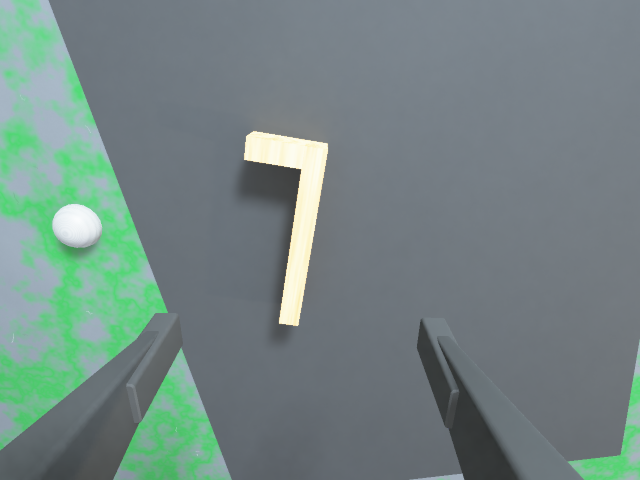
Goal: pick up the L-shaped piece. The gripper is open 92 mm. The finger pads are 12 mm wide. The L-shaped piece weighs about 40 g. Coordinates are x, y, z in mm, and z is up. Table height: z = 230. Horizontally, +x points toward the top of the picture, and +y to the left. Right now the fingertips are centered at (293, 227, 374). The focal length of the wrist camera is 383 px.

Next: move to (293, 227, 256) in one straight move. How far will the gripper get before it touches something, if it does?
All the way

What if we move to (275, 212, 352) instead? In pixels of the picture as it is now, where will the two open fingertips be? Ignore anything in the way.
(234, 332) and (434, 336)

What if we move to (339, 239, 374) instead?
(127, 217) and (395, 222)

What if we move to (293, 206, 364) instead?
(239, 314) and (461, 318)

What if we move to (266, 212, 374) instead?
(226, 384) and (448, 388)

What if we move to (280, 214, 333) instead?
(237, 301) and (420, 304)

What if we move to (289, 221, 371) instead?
(198, 332) and (428, 336)

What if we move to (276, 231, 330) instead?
(206, 305) and (385, 308)

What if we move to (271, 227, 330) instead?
(216, 313) and (394, 316)
